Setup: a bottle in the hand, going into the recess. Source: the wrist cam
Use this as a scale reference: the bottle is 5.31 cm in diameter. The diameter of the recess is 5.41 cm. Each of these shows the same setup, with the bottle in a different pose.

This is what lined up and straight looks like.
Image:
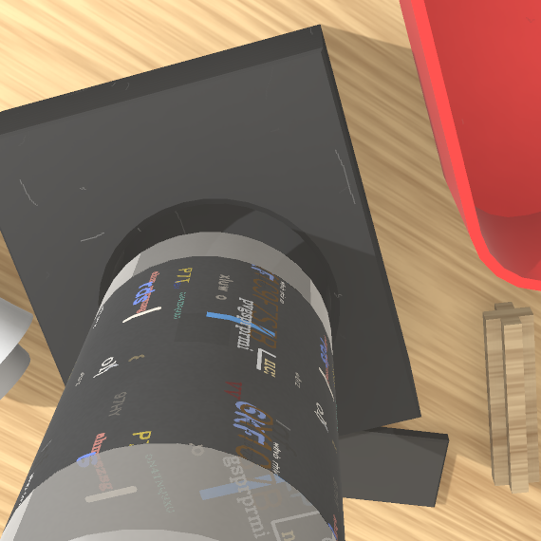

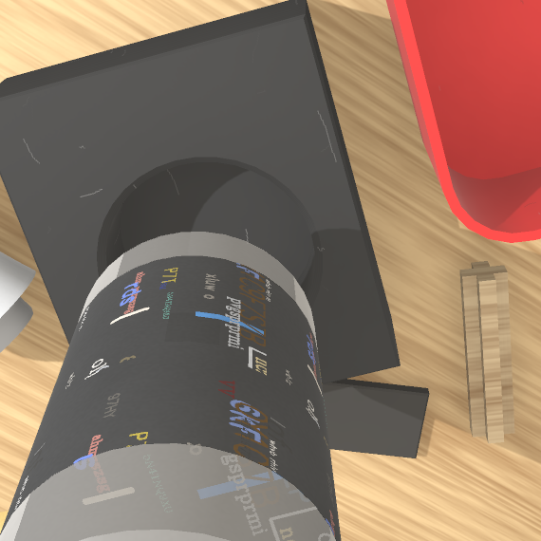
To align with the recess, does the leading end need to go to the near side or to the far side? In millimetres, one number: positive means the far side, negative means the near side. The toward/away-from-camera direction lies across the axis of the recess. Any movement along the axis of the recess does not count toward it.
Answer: -4
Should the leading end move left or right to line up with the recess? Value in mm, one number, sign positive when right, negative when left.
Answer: -1
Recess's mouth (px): (209,264)
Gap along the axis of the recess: 30 mm

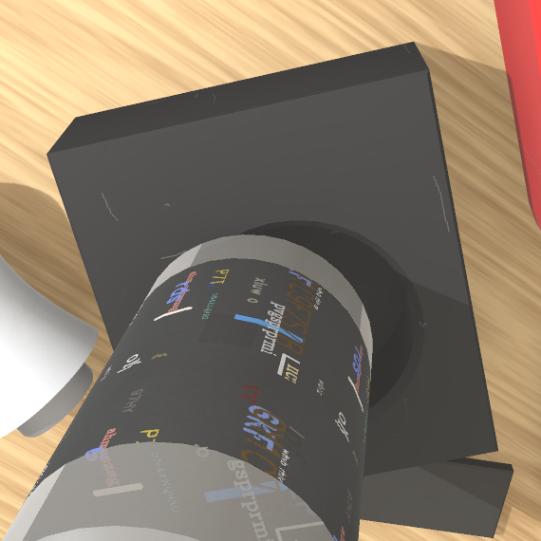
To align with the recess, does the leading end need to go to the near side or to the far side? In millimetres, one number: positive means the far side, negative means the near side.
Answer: 0
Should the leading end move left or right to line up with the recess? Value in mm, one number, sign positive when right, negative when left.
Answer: 10
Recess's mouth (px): (299,336)
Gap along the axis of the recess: 3 mm

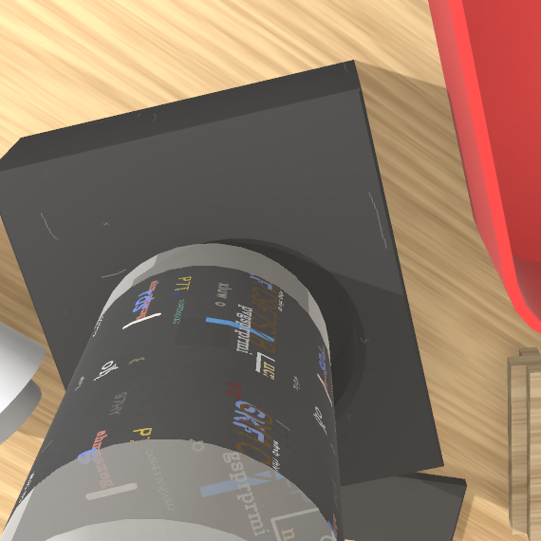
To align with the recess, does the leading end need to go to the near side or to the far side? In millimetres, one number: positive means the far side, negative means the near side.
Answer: 2
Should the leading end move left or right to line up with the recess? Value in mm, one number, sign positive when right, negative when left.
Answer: 7
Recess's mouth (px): (241,353)
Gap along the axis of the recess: 2 mm
